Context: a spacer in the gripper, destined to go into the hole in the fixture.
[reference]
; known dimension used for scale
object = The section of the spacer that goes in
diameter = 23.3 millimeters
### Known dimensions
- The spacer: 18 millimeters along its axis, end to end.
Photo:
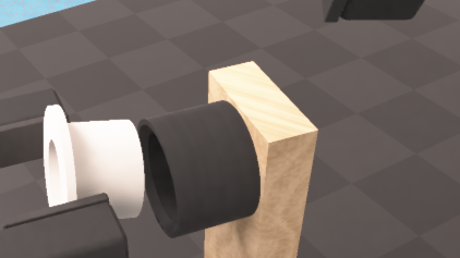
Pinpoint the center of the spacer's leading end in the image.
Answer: [130, 168]
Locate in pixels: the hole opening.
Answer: [156, 179]
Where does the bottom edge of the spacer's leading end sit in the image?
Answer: [134, 217]
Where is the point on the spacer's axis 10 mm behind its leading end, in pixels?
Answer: [89, 172]
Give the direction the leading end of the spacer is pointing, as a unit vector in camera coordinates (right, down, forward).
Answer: [0.95, -0.11, 0.29]
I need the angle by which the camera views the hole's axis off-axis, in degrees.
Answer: 76
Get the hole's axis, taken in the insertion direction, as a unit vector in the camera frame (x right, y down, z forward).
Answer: [0.94, -0.27, 0.23]
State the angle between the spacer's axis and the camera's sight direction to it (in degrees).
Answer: 75
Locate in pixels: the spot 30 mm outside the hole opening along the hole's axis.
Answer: [38, 210]
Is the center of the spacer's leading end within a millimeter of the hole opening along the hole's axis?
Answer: no
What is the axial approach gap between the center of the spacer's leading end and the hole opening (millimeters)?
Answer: 6.8
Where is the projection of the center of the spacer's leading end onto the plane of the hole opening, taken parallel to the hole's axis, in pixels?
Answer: [156, 162]
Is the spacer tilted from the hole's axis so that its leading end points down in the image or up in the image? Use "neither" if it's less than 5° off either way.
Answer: down
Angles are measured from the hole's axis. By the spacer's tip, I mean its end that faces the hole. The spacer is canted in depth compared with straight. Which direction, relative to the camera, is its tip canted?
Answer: Away from the camera
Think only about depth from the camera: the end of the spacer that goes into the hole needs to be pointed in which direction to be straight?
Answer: Toward the camera
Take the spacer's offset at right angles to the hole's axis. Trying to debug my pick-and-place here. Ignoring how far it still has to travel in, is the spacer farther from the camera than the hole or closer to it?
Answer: Closer
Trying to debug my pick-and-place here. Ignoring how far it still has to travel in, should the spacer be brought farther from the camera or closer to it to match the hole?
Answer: Farther
